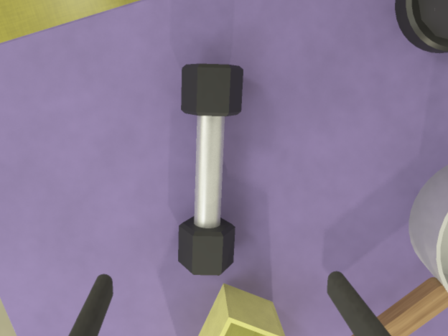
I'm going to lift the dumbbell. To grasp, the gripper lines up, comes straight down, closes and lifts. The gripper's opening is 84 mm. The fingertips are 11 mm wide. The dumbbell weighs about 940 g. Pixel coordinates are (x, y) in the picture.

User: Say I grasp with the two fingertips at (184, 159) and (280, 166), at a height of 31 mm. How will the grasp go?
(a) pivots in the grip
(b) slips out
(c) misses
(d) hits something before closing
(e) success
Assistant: b
